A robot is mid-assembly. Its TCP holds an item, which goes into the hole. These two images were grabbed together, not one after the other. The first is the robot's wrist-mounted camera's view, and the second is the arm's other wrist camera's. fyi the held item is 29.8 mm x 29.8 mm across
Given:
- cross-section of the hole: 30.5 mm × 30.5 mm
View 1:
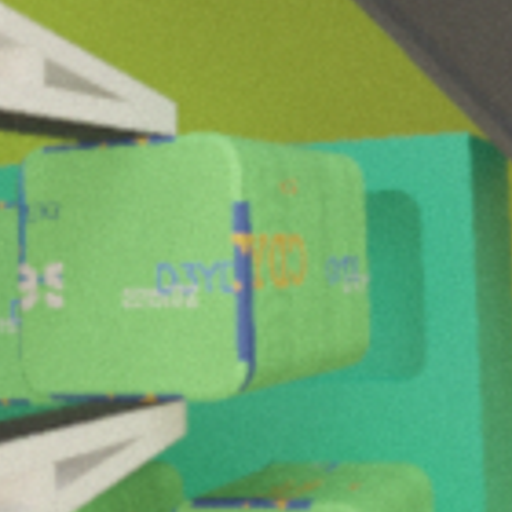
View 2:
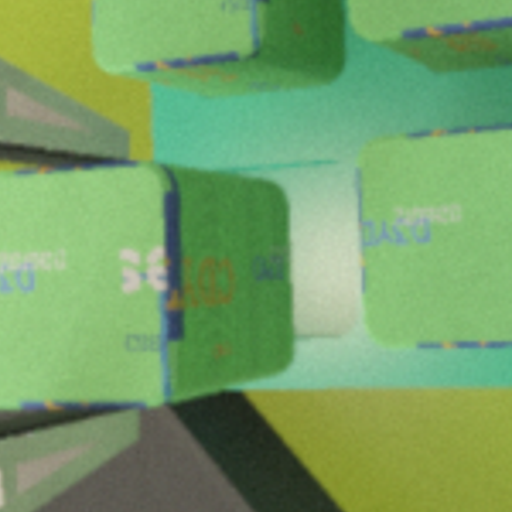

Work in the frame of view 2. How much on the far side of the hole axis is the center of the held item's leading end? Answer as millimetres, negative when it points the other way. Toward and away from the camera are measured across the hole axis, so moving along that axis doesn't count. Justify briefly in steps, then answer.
View 2: leading end at x=205, y=280, hole at x=273, y=251
View 1: leading end at x=272, y=262, hole at x=333, y=287
Let g be the gap along the axis, d the offset away from view 2's camera, and s the offset downward in view 2
s ≈ 4.3 mm
In view 2 it looks 10.6 mm out along the axis: 0.43 g + 0.9 d - 0.02 s = 10.6
In view 1 it looks 8.5 mm out along the axis: 0.35 g - 0.94 d - 0.06 s = 8.5
Solving: g = 24.9 mm, d = 0.0 mm
Answer: 0.0
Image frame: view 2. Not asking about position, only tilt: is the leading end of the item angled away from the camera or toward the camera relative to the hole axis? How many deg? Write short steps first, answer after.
If it were straight, the item would be seen about 29° from end-on
It's seen about 26° from end-on
Its rear end leans 29 - 26 = 3° toward the camera, so its leading end points away from the camera
Answer: 3 degrees away
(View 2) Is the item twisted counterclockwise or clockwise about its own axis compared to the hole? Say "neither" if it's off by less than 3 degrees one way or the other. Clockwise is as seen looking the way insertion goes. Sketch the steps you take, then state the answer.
Across its leading end, its midline runs from x=201, y=189 to x=208, y=371
Matched to the hole, that would run from x=201, y=189 to x=208, y=371
So it's rolled about 0°
Answer: neither
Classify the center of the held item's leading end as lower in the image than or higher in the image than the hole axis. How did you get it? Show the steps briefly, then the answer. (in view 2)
Leading end at x=205, y=280, hole at x=273, y=251
Gap along the axis ≈ 25.0 mm
Pushed straight in, it lands at x=275, y=276
Its miss has a component of 24.6 px down in the image
Scale that way ≈ 5.74 px/mm
Offset = 24.6 / 5.74 = 4.3 mm
Answer: lower
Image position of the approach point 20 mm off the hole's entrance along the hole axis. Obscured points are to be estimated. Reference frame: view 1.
x=287, y=291
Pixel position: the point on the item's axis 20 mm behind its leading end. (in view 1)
x=204, y=265
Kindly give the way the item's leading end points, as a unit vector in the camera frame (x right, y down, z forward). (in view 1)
[0.34, 0.04, 0.94]
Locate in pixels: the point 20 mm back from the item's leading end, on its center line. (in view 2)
x=140, y=282
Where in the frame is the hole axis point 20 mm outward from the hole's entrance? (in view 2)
x=218, y=252
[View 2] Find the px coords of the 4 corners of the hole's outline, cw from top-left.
x=193, y=171, x=350, y=158, x=358, y=337, x=200, y=341
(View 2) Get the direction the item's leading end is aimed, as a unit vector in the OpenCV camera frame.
[0.34, 0.04, 0.94]
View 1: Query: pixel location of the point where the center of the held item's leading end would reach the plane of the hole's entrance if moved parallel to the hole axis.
x=332, y=261
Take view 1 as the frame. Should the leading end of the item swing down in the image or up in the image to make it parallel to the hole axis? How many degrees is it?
0 degrees
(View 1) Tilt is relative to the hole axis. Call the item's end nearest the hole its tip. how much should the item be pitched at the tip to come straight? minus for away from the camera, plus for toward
-3°
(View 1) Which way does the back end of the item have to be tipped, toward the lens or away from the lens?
Toward the lens
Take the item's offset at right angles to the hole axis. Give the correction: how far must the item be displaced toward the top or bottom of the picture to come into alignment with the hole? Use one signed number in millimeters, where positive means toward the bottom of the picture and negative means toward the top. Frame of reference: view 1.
+4.3 mm
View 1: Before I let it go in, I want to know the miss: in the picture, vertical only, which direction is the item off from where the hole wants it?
Up
